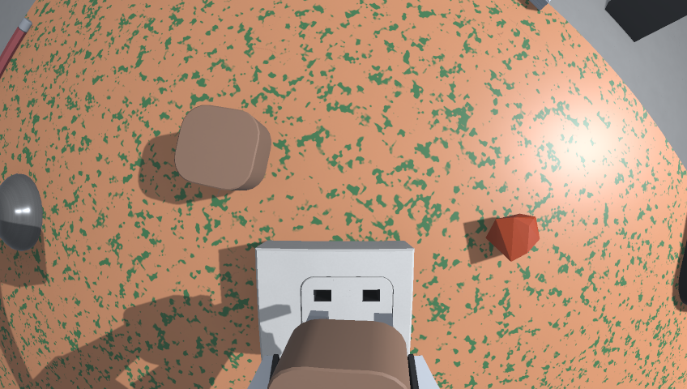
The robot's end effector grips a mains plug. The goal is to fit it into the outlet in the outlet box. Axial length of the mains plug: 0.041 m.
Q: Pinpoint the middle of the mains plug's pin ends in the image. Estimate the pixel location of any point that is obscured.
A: (351,339)

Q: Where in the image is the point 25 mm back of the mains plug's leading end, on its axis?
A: (344,382)

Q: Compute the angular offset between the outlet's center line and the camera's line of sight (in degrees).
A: 20.1°

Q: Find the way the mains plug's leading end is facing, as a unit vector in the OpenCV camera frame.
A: [0.10, -0.16, 0.98]

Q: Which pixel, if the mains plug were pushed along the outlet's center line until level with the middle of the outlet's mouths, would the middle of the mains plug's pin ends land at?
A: (349,307)

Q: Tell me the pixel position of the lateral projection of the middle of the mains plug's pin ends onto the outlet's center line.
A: (347,348)

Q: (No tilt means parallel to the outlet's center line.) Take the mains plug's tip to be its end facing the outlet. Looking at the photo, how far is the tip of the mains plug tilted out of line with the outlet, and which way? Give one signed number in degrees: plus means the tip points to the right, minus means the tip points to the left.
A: 6.2°

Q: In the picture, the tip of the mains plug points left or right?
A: right

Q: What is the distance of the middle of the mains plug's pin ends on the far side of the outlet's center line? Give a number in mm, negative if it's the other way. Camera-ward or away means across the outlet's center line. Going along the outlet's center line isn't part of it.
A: -4

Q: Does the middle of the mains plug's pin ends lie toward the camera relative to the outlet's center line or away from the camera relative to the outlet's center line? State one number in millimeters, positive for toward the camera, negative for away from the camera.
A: 4

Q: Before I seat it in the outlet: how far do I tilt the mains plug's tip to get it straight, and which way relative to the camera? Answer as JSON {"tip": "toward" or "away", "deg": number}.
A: {"tip": "away", "deg": 8.5}

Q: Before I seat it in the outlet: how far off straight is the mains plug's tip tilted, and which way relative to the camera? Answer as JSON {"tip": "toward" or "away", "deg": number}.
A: {"tip": "toward", "deg": 8.5}
